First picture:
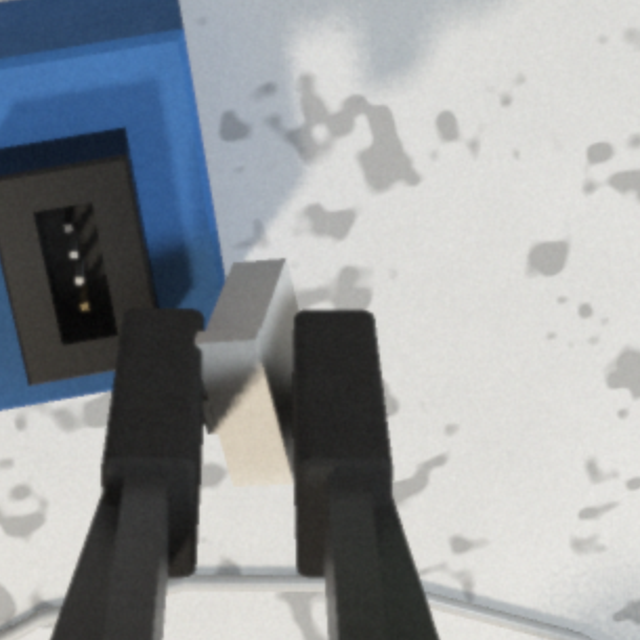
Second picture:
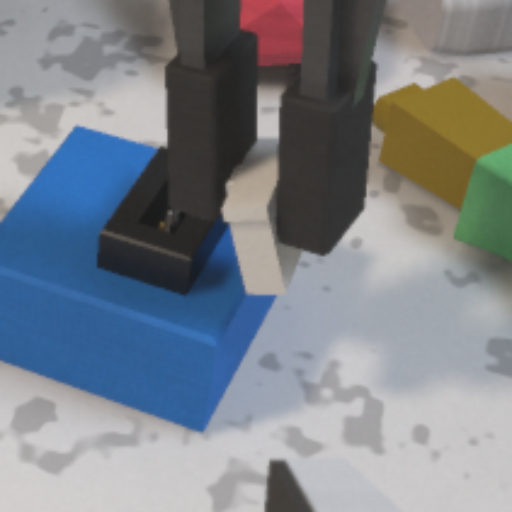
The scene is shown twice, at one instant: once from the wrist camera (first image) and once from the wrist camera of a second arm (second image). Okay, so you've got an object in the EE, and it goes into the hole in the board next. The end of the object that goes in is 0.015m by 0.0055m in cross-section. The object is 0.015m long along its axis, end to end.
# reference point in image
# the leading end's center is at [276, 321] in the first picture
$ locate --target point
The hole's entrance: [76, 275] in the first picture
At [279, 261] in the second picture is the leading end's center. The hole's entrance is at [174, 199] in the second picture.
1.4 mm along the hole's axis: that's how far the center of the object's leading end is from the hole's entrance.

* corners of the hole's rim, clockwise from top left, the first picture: [33, 212], [91, 202], [118, 335], [62, 345]
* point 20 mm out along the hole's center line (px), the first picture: [76, 384]
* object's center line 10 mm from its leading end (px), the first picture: [255, 380]
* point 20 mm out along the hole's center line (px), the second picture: [188, 86]
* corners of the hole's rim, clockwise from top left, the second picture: [175, 166], [211, 176], [174, 233], [137, 222]
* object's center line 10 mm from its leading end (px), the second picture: [266, 204]
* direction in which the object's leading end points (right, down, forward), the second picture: [0.33, 0.76, 0.56]
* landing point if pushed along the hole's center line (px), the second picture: [278, 269]
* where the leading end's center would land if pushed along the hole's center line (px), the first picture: [274, 314]
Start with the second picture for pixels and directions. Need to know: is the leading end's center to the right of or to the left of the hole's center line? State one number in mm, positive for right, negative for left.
+16
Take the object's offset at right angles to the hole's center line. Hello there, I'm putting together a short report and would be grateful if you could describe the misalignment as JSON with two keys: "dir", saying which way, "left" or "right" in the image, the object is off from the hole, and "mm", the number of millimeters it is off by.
{"dir": "right", "mm": 16}
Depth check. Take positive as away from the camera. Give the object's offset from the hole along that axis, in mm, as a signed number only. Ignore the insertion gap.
-13
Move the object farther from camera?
Yes
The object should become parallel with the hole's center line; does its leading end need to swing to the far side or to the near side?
far side
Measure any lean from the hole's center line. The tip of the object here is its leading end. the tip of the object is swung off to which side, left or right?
right
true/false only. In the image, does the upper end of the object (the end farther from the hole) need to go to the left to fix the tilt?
false
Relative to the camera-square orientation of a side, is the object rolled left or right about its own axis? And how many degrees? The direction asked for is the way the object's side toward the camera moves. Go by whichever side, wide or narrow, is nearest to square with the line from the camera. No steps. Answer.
21.2 degrees left
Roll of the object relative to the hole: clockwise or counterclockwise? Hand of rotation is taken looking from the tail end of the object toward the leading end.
counterclockwise
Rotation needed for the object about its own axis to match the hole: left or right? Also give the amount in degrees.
4.6 degrees left
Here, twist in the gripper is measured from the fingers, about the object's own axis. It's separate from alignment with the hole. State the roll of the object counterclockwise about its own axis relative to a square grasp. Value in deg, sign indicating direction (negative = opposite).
+13.4
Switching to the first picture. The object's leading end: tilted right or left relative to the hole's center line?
right
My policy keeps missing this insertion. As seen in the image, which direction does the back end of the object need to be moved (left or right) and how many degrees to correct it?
Right, 18.1 degrees
